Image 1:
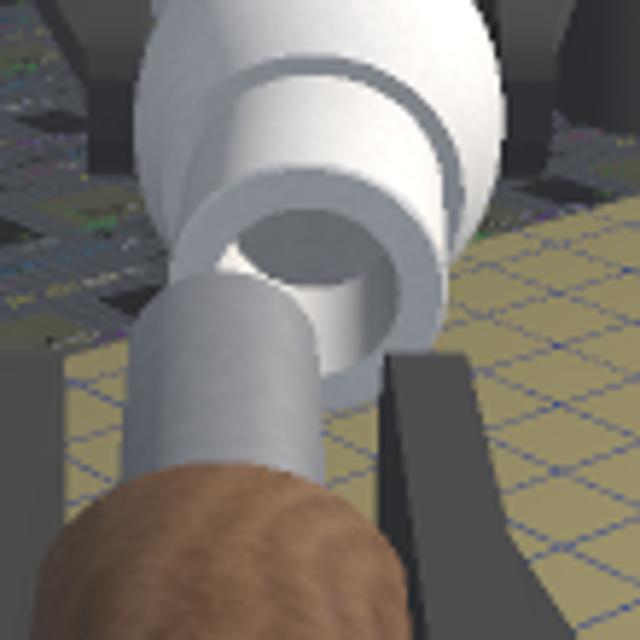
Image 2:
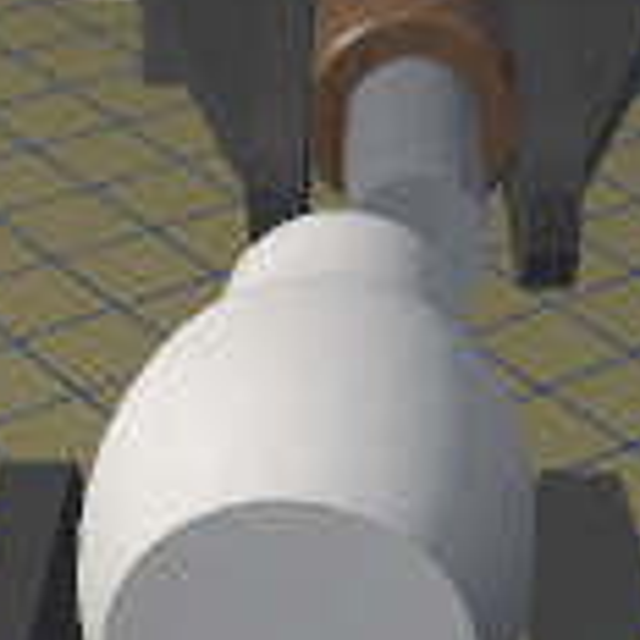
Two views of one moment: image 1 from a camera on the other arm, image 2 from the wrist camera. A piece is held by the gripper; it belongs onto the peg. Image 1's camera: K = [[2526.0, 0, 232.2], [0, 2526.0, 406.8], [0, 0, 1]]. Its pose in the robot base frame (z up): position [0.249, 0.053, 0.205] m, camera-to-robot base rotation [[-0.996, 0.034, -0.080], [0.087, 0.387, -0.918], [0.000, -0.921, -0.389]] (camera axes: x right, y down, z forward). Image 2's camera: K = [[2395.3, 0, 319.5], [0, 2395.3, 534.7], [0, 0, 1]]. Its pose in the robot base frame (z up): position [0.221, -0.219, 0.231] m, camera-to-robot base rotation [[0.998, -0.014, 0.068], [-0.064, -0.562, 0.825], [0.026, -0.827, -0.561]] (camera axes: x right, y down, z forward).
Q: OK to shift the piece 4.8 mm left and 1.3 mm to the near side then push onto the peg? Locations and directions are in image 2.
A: Not yet. That move goes the wrong way. Swing the piece's rear end 3° right, pivoting on its leading end. Move the piece 4.8 mm right and 1.3 mm to the near side. Then slide it straight on.
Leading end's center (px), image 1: (307, 293)
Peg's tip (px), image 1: (223, 357)
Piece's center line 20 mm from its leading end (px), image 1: (315, 159)
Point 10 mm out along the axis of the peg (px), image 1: (224, 277)
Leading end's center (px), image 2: (344, 327)
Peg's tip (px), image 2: (416, 246)
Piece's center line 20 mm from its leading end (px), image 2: (321, 466)
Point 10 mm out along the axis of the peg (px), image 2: (419, 303)
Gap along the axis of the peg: 10.9 mm
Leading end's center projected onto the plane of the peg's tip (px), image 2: (346, 263)
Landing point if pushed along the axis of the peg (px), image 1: (312, 381)

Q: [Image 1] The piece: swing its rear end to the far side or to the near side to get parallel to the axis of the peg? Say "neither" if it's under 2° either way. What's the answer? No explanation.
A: neither

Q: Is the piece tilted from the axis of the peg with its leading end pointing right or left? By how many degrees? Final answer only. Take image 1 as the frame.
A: 3° left

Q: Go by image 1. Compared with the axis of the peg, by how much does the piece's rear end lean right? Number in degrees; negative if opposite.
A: +3
